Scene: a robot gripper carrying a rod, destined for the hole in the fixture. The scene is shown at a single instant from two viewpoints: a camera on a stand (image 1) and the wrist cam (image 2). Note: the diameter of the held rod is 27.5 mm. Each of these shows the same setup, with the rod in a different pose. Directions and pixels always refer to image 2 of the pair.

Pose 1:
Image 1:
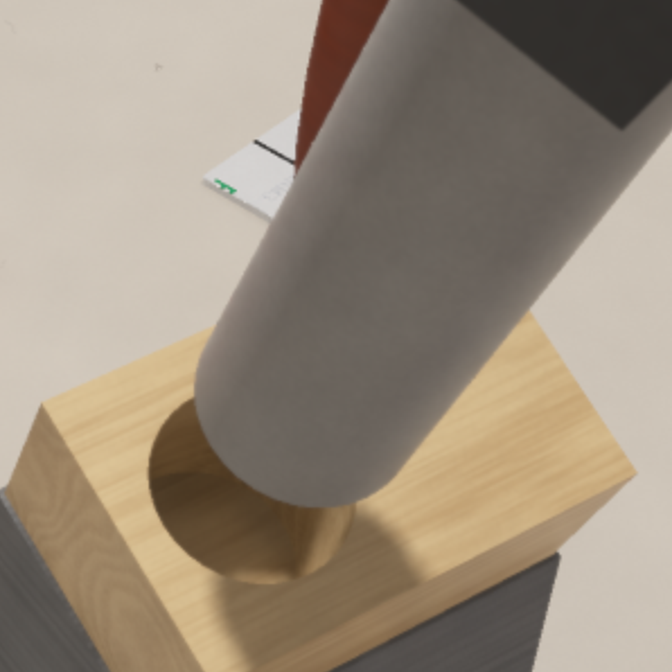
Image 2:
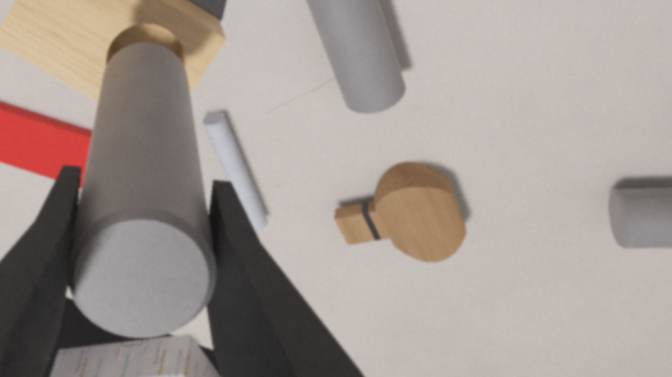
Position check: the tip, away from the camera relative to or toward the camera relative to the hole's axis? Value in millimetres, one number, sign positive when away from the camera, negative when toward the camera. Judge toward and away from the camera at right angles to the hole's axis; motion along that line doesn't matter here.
0.1

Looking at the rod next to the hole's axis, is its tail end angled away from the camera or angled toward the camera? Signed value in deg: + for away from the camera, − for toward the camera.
0

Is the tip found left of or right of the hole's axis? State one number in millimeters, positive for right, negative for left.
0.0

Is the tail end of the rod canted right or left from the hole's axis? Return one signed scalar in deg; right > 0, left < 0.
0
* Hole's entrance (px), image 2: [145, 62]
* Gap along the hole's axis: 21.4 mm

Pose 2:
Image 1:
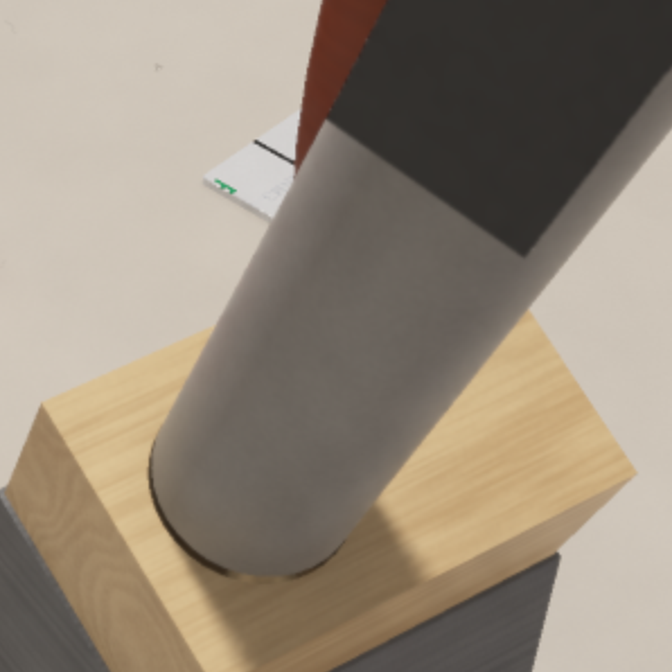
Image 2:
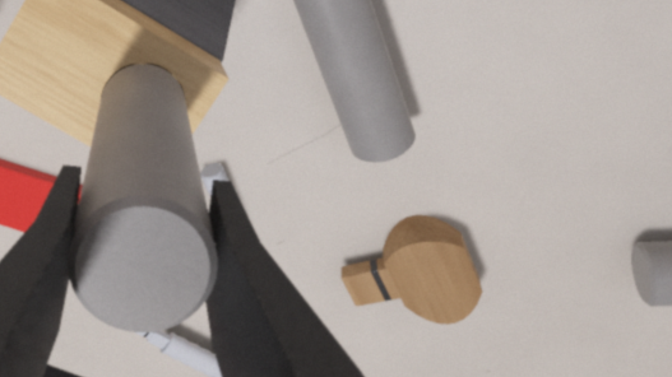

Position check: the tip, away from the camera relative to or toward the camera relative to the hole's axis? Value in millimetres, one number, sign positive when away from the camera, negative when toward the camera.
0.1

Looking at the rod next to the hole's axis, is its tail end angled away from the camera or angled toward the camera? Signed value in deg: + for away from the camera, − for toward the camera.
0

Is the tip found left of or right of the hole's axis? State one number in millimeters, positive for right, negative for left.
0.0

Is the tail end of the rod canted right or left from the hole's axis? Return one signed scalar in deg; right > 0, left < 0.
0
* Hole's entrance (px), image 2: [142, 103]
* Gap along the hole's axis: 0.2 mm

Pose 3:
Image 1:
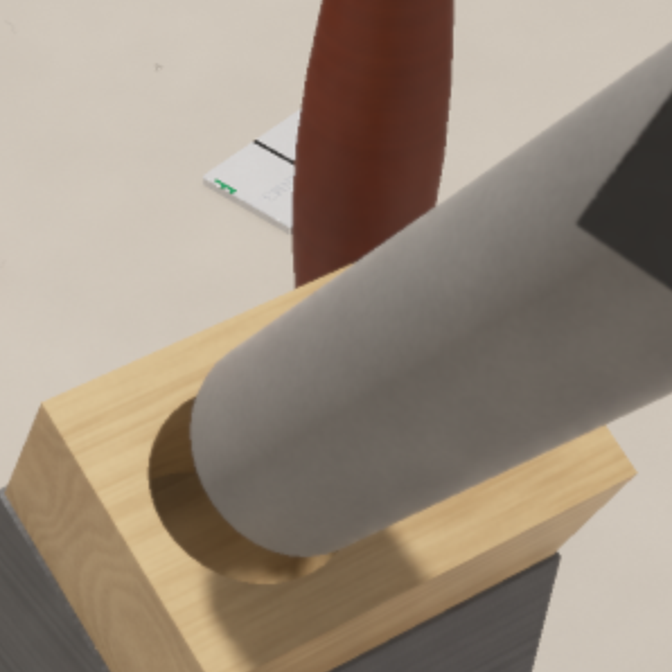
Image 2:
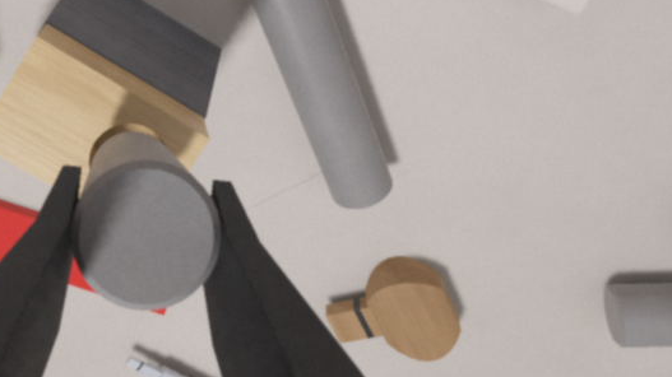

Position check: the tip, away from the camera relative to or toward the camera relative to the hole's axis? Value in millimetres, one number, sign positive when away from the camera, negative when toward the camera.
-1.1

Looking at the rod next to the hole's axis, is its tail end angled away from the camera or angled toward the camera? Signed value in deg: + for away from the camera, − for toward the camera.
-14

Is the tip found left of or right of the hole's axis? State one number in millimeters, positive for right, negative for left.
1.5

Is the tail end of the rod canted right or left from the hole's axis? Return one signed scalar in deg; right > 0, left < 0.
1
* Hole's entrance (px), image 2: [128, 162]
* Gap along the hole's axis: 13.9 mm

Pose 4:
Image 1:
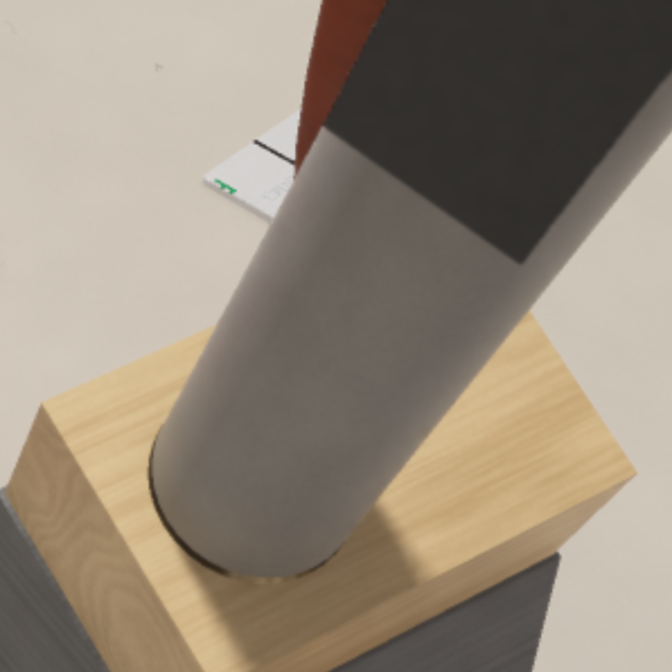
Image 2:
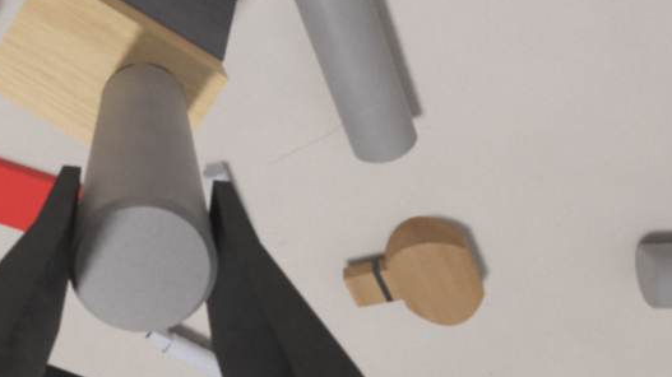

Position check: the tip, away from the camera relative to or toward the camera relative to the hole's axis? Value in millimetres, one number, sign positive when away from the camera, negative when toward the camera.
0.0

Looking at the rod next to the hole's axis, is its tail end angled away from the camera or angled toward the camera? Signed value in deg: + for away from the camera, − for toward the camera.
0

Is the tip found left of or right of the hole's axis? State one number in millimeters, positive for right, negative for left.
0.0

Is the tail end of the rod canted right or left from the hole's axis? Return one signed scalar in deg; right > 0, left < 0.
0
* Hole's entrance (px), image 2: [142, 104]
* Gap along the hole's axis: 0.2 mm

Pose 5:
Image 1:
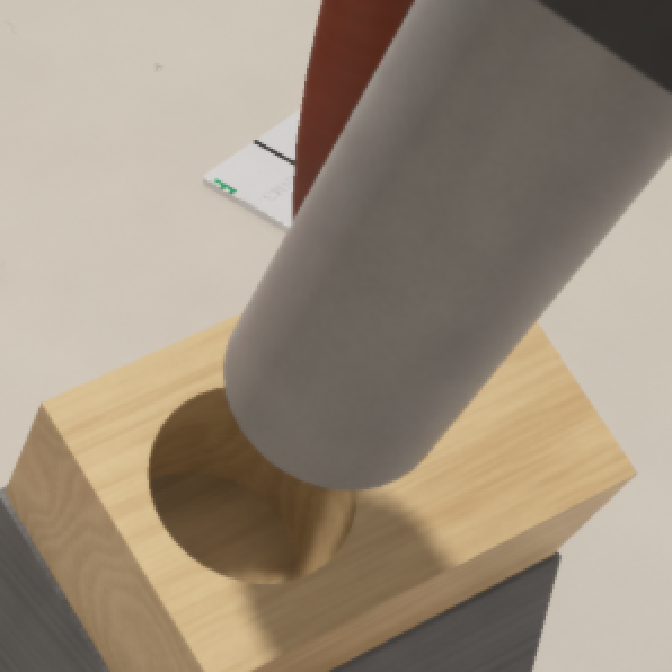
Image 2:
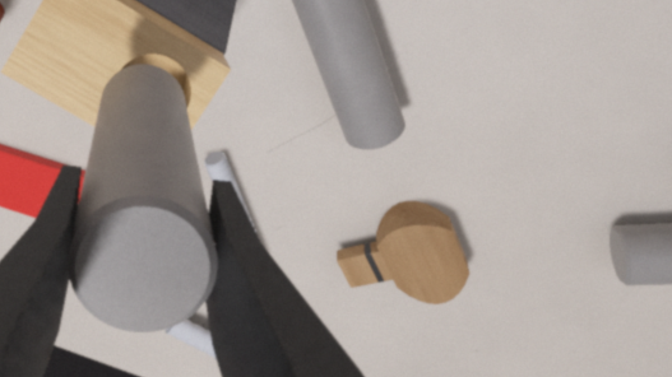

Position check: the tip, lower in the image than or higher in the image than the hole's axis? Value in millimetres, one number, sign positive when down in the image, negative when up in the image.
-1.9

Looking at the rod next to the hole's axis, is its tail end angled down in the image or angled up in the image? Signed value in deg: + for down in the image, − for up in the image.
0

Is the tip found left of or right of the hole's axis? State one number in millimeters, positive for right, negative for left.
-3.3

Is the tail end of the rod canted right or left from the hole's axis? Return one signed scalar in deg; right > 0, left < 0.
0
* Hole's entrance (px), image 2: [152, 92]
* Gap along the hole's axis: 22.5 mm

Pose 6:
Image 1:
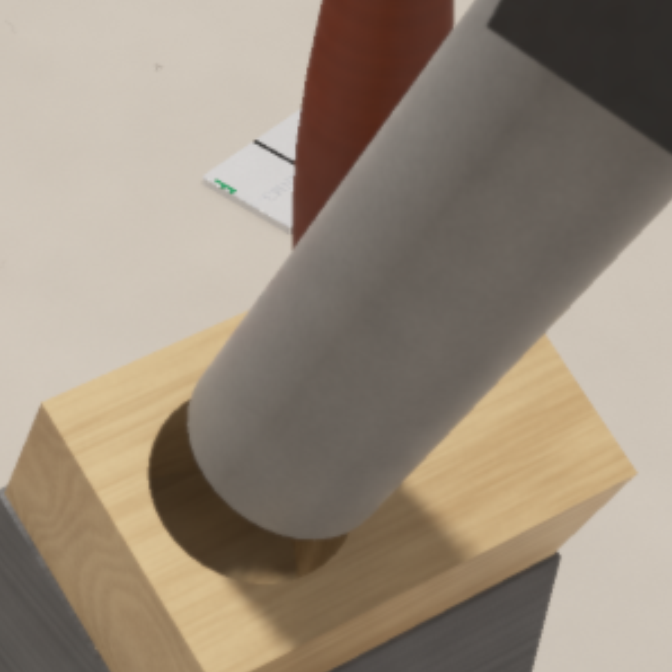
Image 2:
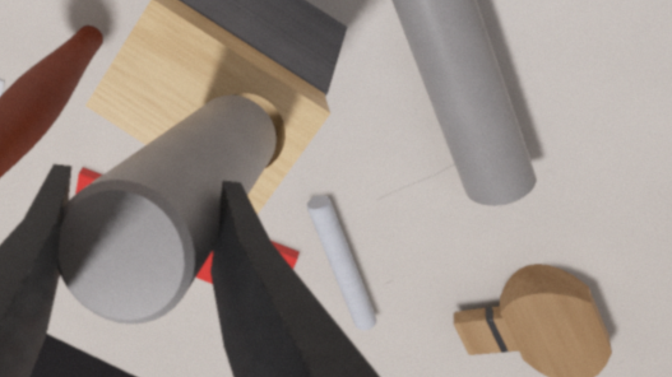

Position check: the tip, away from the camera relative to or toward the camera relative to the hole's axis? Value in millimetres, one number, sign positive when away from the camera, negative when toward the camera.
-0.7

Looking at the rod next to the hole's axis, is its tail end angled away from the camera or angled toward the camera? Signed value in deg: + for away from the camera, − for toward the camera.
-4

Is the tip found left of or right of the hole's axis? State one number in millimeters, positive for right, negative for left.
-2.9

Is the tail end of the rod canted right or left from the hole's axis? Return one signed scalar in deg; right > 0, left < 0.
-9
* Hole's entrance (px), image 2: [242, 134]
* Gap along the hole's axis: 6.7 mm
